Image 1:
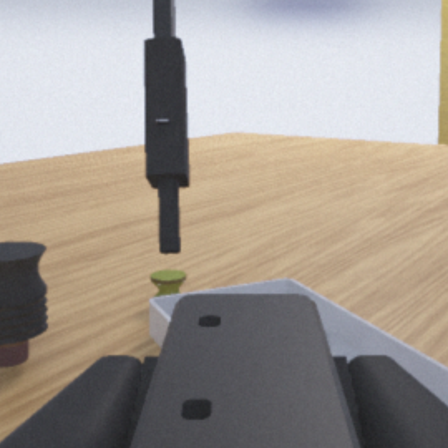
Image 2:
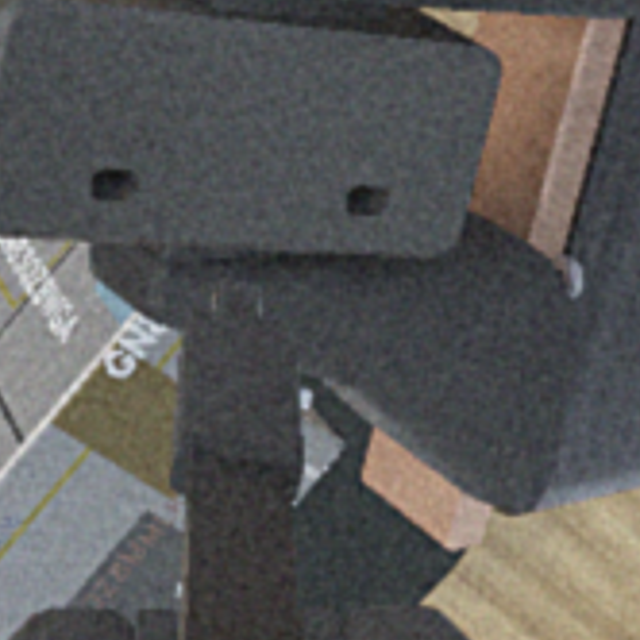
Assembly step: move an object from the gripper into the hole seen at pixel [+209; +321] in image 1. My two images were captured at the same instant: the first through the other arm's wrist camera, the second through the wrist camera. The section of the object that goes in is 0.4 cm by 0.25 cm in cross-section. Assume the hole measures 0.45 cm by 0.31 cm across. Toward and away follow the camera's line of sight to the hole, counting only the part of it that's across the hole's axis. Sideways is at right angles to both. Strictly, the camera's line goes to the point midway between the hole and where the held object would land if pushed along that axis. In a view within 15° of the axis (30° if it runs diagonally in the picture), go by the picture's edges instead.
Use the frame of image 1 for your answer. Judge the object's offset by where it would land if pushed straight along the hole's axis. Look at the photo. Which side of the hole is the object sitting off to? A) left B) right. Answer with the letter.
A
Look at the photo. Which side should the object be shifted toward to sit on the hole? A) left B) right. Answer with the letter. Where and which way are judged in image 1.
B
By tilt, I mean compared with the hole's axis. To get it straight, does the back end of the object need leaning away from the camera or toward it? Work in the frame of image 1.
Toward the camera
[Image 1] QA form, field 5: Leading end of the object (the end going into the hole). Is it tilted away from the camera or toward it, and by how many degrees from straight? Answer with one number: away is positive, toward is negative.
-21.9°
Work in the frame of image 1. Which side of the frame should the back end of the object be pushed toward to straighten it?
Right
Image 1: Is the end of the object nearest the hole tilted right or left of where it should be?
right
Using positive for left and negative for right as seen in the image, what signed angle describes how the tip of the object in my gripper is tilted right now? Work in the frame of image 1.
-1.6°
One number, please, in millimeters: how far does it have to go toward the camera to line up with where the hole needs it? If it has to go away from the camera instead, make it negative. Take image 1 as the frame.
-7.5 mm
